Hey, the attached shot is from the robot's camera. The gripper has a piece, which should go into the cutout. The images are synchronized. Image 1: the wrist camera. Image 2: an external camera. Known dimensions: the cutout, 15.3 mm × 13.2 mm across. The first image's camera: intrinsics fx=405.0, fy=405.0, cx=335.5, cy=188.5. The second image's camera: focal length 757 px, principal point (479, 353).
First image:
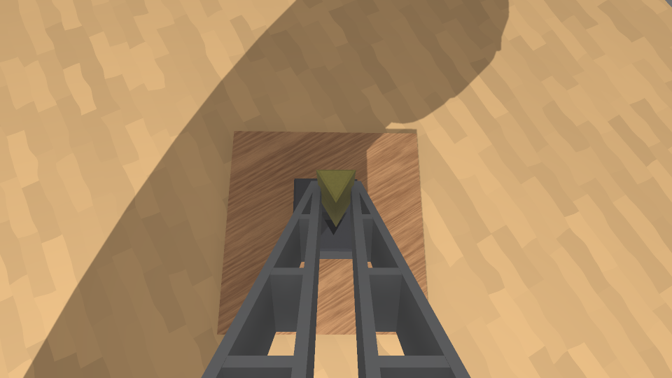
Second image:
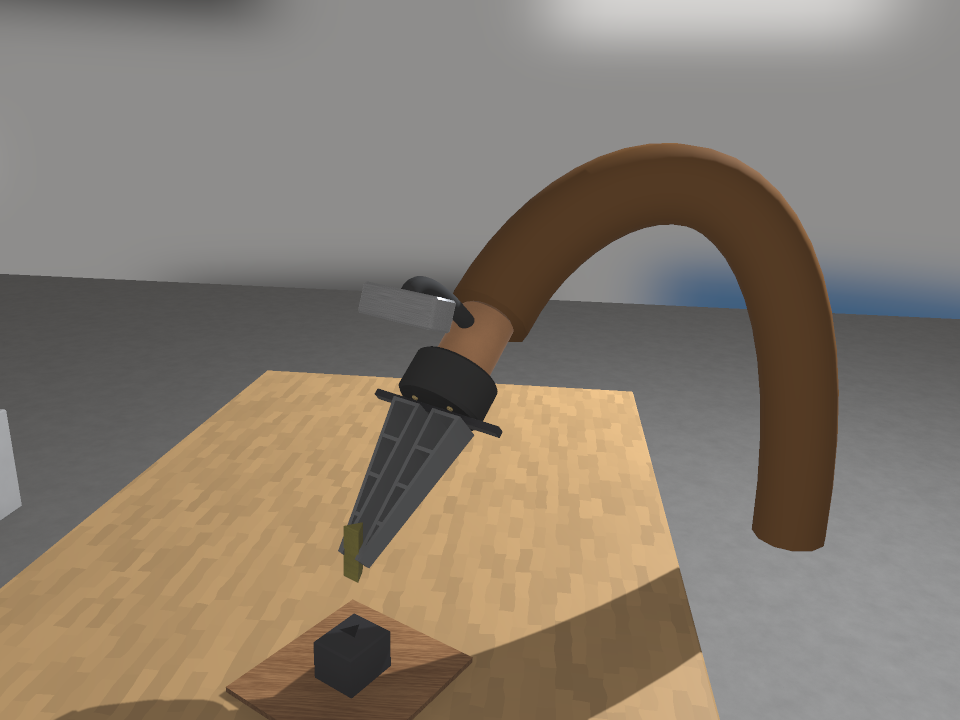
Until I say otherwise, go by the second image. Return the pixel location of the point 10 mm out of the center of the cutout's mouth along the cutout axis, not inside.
(350, 618)
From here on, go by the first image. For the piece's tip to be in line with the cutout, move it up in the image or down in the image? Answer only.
Up
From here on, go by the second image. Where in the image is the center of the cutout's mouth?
(351, 630)
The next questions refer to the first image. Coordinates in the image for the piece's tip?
(335, 209)
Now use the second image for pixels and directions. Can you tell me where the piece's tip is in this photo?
(354, 577)
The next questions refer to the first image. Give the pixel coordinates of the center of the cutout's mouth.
(333, 219)
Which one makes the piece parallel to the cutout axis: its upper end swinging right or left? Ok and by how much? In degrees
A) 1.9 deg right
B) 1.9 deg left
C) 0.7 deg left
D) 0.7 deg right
A
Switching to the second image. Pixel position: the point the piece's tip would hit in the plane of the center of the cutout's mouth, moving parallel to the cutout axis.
(356, 626)
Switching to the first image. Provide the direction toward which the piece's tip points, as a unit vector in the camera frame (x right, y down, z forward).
[0.00, 0.30, 0.95]
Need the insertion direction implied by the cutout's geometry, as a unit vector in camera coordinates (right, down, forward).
[-0.03, 0.30, 0.95]
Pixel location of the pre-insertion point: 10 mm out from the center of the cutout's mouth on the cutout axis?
(334, 215)
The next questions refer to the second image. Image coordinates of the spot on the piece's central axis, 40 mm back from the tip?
(354, 528)
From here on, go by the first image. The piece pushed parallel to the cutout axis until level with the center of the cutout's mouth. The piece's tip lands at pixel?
(333, 228)
